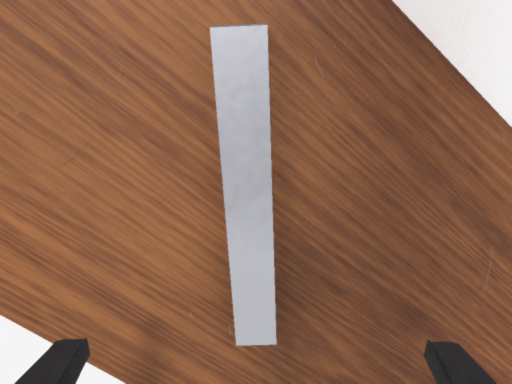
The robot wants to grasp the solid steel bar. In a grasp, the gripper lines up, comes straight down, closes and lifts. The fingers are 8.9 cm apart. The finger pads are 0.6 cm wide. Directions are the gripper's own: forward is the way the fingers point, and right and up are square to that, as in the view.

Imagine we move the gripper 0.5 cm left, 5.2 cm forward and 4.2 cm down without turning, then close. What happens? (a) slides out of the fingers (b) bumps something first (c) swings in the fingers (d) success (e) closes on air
d

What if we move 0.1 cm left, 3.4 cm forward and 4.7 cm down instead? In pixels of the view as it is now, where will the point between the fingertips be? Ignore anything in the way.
(253, 370)

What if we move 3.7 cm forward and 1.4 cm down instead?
(257, 295)
